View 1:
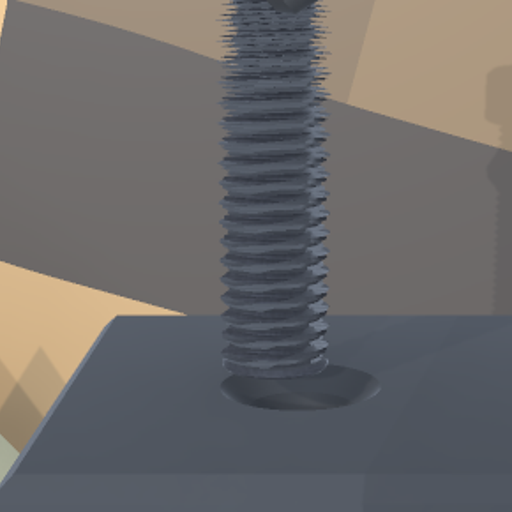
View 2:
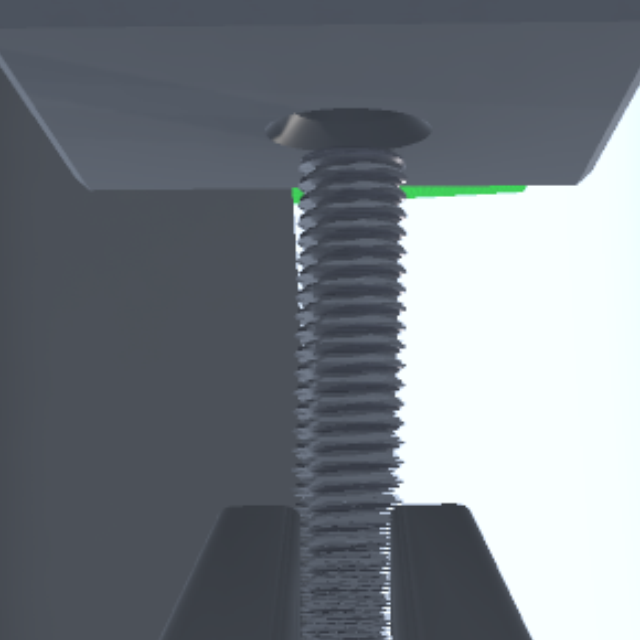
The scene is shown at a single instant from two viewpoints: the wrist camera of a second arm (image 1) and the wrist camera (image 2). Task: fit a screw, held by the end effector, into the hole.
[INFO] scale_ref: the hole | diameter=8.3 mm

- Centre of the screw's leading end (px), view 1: (275, 366)
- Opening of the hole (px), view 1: (300, 385)
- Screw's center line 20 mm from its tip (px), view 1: (274, 84)
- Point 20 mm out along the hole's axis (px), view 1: (296, 107)
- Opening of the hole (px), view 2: (348, 131)
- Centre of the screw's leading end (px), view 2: (353, 158)
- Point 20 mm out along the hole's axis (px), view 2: (351, 411)
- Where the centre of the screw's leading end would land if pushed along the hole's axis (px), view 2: (353, 138)
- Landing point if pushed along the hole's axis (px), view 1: (275, 386)
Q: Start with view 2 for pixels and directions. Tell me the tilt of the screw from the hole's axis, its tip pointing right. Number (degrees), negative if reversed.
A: +2
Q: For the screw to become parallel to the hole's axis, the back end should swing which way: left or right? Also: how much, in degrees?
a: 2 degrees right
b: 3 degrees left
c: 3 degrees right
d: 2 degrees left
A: a
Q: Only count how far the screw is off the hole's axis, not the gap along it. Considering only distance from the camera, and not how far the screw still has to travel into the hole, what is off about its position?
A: It is too far from the camera
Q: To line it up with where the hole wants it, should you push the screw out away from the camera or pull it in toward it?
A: Pull in
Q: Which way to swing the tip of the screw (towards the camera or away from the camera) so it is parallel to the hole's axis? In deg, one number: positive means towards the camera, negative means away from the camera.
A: +1
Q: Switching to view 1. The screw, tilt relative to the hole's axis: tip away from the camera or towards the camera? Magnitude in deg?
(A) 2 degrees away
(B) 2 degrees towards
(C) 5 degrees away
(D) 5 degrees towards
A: B
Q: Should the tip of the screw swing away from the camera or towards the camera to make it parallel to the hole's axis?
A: Away
